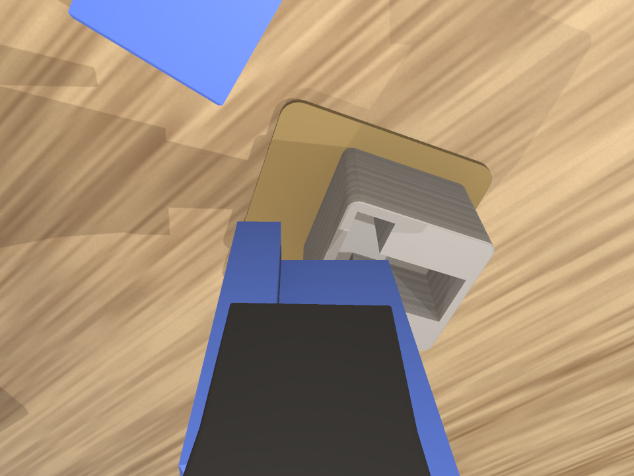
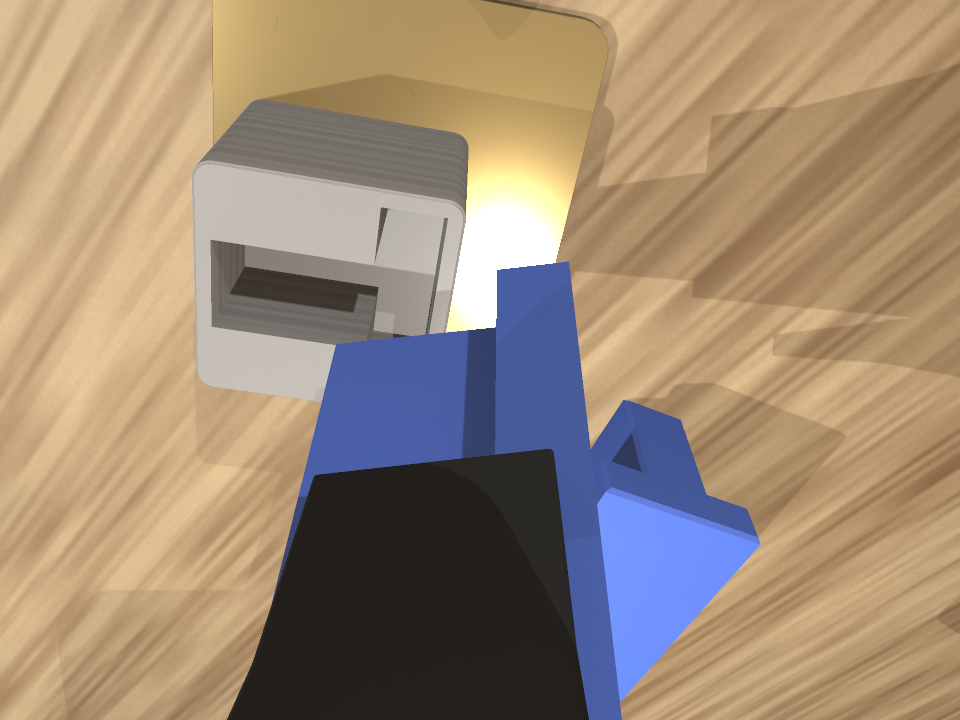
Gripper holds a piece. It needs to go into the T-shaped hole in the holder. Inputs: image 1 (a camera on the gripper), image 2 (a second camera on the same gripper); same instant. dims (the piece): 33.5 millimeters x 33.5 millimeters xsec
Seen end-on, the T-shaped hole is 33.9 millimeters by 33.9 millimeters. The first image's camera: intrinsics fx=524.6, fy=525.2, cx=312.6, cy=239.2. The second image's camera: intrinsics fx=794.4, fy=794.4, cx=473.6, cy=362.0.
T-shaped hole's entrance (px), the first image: (393, 284)
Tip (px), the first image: (313, 286)
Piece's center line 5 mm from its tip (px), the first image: (314, 297)
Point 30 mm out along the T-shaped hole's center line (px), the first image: (410, 372)
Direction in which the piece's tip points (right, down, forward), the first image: [-0.03, -0.44, 0.90]
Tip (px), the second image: (461, 367)
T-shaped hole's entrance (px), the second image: (322, 301)
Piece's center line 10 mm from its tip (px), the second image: (459, 415)
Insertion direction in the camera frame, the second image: [0.01, -0.55, 0.83]
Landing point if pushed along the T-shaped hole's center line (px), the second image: (463, 327)
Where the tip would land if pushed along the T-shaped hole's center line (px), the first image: (314, 258)
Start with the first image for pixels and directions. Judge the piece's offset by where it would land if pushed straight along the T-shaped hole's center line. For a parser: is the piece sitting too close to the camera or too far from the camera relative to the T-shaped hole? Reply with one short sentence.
It is too close to the camera.
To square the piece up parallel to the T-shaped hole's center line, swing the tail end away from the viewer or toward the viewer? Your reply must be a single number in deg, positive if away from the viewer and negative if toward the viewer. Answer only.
7
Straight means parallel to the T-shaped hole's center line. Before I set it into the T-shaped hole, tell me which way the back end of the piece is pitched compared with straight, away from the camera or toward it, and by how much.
Toward the camera by 7°
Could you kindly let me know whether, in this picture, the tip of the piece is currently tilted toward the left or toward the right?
The tip is tilted toward the left.
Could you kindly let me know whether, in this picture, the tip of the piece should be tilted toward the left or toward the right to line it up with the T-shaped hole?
The tip should be tilted toward the right.
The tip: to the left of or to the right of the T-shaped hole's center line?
Left
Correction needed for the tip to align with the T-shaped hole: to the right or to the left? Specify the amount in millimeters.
19.5 mm right
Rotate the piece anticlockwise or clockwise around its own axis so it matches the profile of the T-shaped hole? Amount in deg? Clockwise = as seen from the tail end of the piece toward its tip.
19° clockwise
